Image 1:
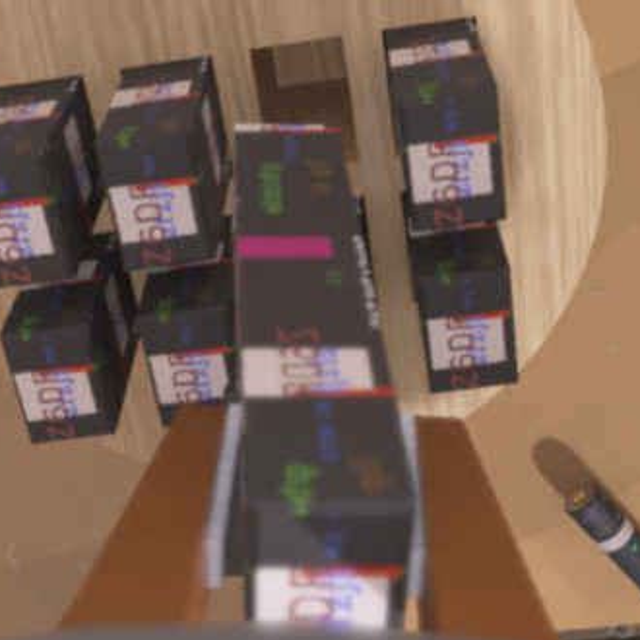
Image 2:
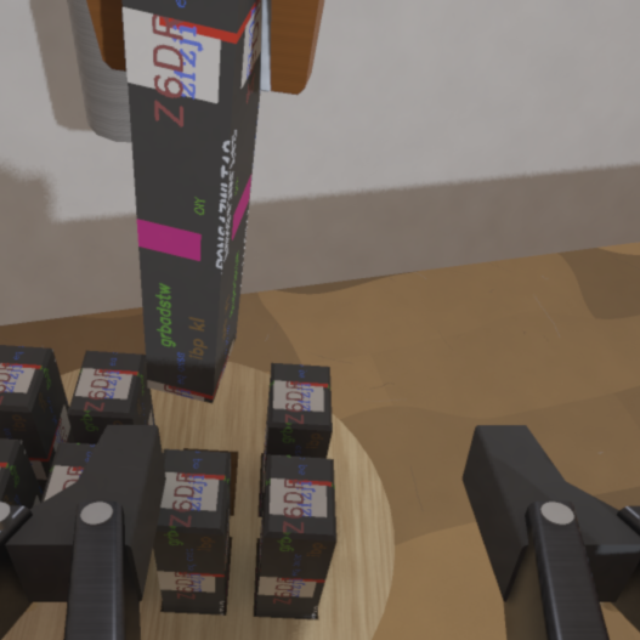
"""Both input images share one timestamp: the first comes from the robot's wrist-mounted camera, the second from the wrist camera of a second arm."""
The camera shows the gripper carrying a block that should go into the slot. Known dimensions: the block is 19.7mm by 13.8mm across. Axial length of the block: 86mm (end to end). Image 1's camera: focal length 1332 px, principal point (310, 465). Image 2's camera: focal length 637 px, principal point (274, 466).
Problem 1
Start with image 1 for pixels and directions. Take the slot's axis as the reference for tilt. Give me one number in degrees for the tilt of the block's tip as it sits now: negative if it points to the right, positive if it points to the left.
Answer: +4°
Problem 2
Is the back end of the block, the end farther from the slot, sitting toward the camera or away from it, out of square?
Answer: Away from it
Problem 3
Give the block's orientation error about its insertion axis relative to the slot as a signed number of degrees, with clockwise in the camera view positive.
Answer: 10°
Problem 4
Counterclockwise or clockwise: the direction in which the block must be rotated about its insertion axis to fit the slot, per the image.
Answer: counterclockwise
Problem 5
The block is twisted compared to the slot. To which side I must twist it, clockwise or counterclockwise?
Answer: Counterclockwise
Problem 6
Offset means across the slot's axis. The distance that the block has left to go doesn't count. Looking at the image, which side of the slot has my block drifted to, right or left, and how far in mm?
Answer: Left, 2.7 mm
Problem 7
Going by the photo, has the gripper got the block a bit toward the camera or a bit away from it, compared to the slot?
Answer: A bit toward the camera, 0.7 mm.
